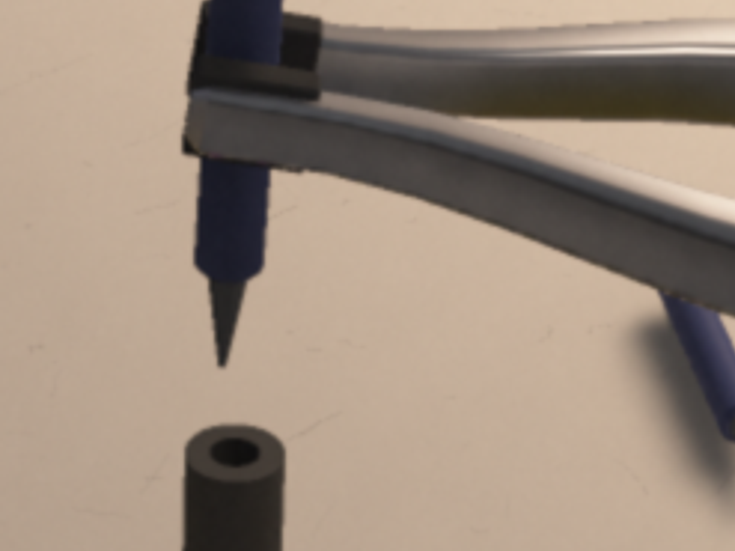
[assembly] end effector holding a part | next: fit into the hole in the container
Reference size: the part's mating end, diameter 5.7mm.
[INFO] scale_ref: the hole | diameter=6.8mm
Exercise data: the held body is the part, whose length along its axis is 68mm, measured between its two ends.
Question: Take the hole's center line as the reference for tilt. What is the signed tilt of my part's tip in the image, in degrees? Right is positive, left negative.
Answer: -1.9°
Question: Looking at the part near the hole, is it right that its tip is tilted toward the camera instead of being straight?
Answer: No
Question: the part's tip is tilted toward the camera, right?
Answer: no
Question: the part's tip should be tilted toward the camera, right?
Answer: yes
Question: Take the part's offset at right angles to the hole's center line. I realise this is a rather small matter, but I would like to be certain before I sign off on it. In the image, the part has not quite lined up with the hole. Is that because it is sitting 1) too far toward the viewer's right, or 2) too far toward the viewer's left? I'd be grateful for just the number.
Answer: 2
